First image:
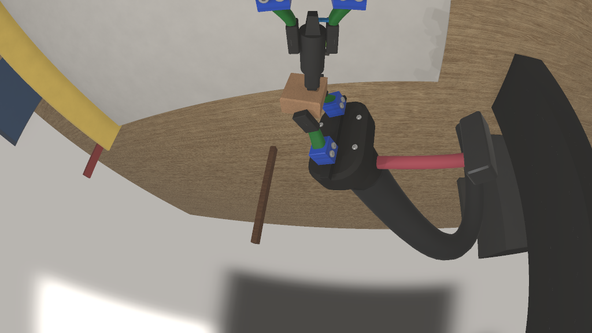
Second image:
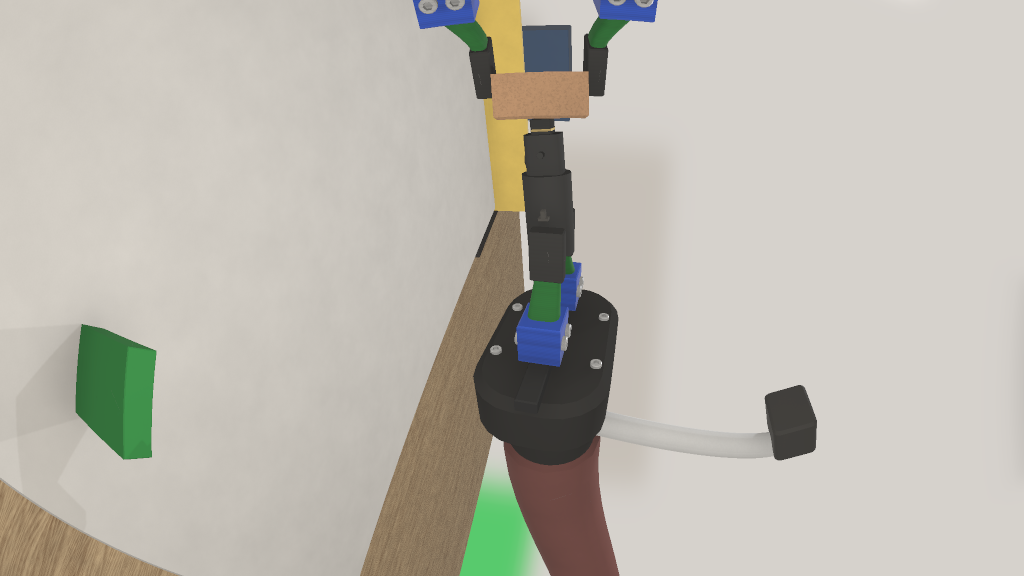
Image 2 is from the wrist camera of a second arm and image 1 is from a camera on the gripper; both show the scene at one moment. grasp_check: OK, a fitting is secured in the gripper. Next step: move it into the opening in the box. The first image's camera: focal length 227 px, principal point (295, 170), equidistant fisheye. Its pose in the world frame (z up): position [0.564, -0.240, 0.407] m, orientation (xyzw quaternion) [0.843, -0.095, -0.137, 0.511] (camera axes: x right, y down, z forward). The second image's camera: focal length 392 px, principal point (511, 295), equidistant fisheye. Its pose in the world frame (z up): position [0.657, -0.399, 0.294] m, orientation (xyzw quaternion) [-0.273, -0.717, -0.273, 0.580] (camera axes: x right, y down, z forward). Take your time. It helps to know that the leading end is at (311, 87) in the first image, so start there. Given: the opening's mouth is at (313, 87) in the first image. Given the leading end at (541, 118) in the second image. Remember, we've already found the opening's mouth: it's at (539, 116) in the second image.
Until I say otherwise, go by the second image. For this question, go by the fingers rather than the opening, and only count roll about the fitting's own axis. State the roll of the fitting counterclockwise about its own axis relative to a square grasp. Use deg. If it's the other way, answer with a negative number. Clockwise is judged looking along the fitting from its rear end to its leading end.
0

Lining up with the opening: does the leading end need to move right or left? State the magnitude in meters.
Left, 0.0009 m

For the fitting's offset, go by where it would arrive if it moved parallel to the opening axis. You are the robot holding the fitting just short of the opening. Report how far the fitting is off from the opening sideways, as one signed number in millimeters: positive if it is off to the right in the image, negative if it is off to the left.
+0.9 mm

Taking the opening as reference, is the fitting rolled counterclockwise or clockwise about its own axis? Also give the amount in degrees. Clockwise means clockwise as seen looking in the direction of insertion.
Counterclockwise, 13°

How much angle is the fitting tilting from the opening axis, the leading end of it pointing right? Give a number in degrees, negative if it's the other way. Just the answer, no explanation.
-3

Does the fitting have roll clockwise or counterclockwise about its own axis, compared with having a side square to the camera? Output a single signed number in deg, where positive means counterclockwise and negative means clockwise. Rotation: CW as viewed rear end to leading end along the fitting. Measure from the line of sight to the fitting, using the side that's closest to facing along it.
+13

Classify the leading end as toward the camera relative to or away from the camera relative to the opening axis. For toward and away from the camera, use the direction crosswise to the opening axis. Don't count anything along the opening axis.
Away

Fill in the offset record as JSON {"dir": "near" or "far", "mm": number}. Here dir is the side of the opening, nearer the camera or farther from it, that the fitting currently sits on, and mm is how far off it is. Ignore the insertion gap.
{"dir": "far", "mm": 1.2}

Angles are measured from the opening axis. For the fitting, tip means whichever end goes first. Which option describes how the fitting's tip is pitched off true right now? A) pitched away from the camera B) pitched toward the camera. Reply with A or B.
A

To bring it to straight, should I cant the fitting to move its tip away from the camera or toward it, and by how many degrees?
Tip toward the camera, 2°
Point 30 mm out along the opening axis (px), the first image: (313, 55)
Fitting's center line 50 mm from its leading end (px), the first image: (312, 31)
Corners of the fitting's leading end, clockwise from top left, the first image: (306, 83), (316, 83), (317, 90), (306, 90)
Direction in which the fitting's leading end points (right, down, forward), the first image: [0.04, 0.38, 0.92]
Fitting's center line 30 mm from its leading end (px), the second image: (548, 198)
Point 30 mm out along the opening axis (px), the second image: (541, 196)
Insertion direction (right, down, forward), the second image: [-0.05, -0.85, -0.52]
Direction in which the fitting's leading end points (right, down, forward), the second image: [-0.10, -0.87, -0.48]
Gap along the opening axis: 0.0009 m
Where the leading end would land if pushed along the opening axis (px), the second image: (541, 116)
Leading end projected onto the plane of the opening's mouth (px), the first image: (312, 87)
